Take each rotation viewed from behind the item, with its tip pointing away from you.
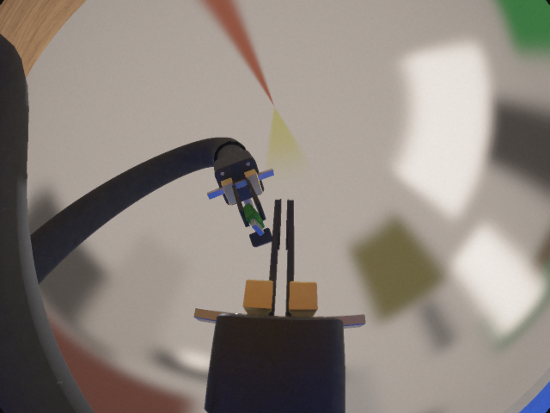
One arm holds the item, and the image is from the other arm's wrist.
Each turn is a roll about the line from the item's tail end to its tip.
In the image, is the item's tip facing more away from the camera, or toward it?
Toward
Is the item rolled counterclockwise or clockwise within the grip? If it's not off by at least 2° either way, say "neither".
Clockwise
